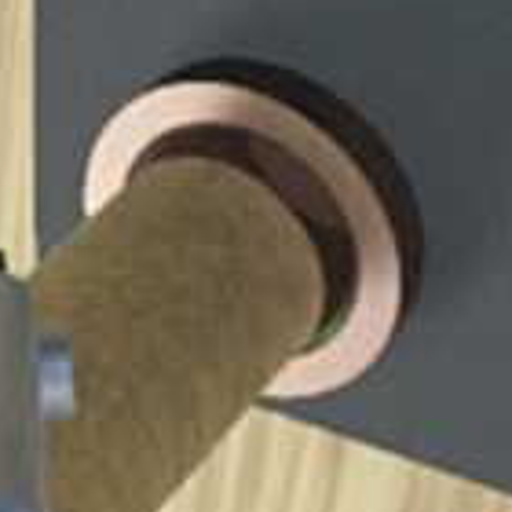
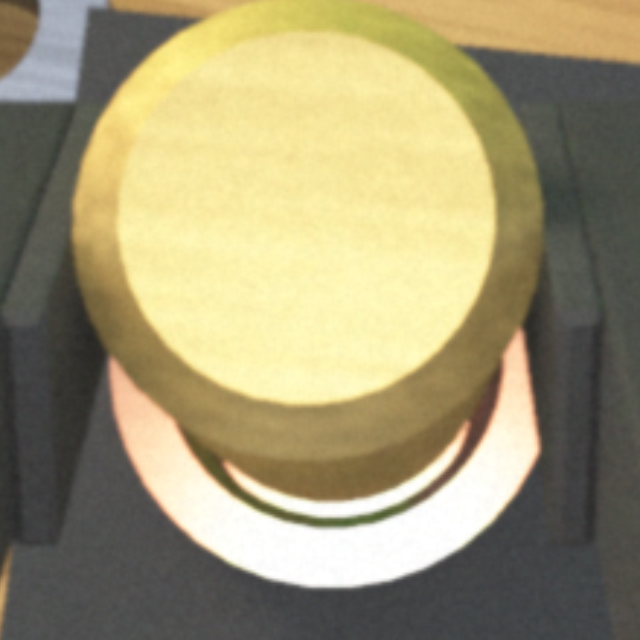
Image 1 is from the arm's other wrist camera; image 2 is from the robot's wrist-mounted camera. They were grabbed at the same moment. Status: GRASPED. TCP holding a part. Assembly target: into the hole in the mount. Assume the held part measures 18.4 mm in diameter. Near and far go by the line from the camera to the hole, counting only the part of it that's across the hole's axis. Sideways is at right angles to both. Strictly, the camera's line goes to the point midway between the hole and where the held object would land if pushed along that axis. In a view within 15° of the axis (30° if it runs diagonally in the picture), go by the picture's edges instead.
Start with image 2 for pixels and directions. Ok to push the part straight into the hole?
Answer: Yes. It's lined up and straight, so slide it straight in.
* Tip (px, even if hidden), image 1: [226, 252]
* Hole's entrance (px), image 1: [236, 242]
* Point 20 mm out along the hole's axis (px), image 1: [111, 368]
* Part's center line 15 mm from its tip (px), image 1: [133, 346]
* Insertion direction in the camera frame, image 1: [0.55, -0.36, 0.75]
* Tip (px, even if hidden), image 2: [333, 351]
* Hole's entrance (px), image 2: [333, 355]
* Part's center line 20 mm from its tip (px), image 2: [325, 310]
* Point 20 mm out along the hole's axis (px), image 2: [328, 315]
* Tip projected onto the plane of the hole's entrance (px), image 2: [333, 354]
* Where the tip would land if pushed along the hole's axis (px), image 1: [235, 242]
